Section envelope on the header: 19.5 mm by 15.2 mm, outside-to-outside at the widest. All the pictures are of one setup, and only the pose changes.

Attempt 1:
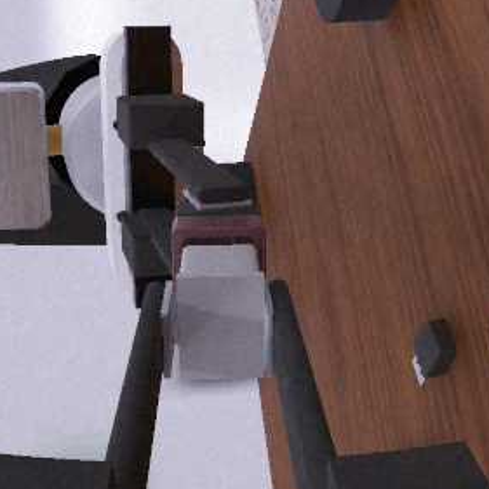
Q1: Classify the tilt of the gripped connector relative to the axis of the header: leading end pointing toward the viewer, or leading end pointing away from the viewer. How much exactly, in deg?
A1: 0°
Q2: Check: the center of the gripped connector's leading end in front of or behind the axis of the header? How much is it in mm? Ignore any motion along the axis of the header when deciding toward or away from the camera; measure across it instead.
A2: 0.0 mm
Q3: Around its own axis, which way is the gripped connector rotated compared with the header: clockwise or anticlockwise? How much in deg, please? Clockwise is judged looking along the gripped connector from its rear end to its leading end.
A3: 0°
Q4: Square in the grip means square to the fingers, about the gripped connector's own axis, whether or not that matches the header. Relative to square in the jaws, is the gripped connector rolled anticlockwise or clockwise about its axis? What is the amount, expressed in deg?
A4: 0°

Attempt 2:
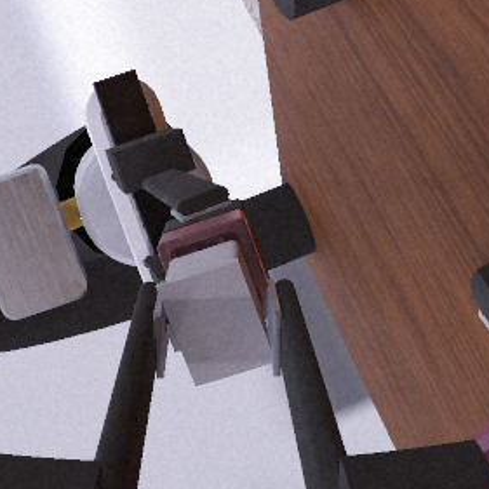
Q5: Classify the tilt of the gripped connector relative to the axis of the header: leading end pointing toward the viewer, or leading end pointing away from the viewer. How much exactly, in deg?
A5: 0°
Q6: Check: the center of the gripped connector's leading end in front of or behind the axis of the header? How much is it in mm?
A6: behind, 0.3 mm
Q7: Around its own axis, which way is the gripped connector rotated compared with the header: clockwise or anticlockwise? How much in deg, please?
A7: 0°
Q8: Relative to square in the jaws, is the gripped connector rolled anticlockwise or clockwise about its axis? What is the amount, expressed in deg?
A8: anticlockwise, 18°

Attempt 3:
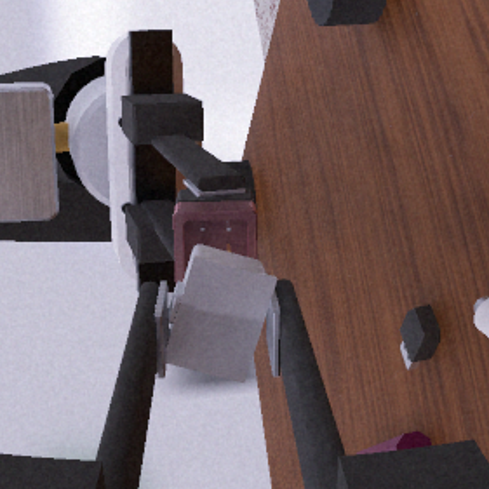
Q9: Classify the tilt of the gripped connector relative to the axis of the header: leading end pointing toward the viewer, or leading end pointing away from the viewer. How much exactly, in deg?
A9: away, 8°
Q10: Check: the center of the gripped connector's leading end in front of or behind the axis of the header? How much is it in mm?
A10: 0.0 mm
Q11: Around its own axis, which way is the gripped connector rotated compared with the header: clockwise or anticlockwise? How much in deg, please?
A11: clockwise, 17°
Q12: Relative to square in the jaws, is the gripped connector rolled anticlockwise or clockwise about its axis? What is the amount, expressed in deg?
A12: clockwise, 17°

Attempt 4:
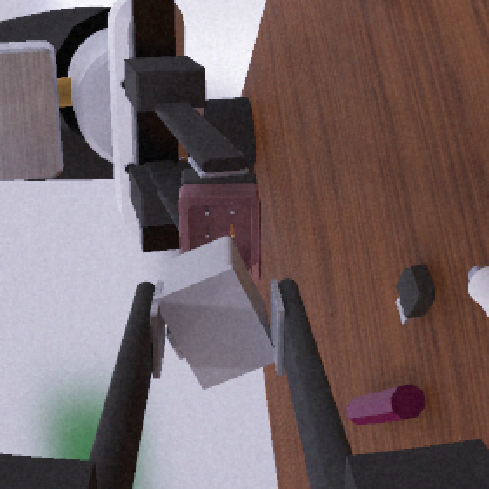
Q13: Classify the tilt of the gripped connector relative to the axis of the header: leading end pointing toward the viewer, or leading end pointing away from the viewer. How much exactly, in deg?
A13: away, 4°
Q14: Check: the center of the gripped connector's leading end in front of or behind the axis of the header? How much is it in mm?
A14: in front, 2.7 mm
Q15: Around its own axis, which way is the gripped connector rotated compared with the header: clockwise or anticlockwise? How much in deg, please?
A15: anticlockwise, 24°
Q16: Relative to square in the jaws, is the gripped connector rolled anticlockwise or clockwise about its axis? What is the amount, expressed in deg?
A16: anticlockwise, 24°

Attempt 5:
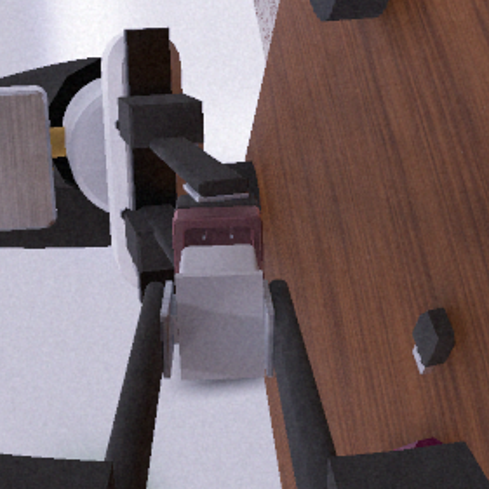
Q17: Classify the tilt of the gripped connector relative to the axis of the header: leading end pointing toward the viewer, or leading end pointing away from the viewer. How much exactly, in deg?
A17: 0°
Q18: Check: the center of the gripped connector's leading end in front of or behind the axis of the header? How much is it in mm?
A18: behind, 0.1 mm
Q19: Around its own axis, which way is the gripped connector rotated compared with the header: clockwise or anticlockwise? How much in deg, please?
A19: 0°
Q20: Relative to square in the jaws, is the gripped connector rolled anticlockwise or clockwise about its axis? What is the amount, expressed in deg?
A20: anticlockwise, 1°

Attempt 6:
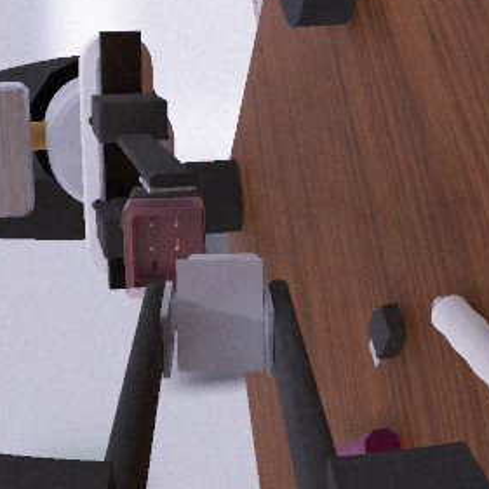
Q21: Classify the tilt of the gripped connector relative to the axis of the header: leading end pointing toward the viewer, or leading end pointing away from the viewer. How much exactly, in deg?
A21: away, 13°
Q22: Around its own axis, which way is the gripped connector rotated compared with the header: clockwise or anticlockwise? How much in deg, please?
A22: 0°
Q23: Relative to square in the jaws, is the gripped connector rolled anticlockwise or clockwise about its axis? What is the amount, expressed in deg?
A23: 0°

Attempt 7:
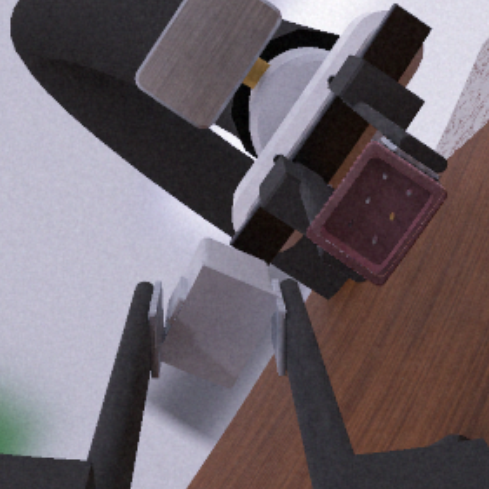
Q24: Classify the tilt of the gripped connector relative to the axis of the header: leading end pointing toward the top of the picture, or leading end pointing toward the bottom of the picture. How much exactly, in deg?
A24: up, 9°
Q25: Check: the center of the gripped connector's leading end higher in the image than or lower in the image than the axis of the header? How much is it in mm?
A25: lower, 14.9 mm
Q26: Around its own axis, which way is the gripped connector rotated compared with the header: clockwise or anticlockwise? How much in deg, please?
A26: anticlockwise, 9°
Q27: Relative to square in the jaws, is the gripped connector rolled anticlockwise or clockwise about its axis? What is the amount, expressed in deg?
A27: clockwise, 26°

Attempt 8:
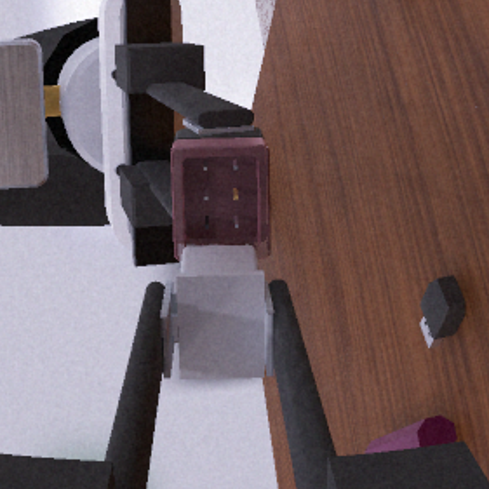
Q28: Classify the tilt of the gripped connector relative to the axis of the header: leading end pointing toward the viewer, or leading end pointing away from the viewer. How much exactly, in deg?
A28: away, 1°
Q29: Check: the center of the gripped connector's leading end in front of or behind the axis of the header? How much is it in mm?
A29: behind, 17.7 mm
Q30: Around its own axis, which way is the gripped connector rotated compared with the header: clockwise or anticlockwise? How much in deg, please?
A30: 0°
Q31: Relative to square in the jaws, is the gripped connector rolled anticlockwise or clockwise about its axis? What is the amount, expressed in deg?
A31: 0°
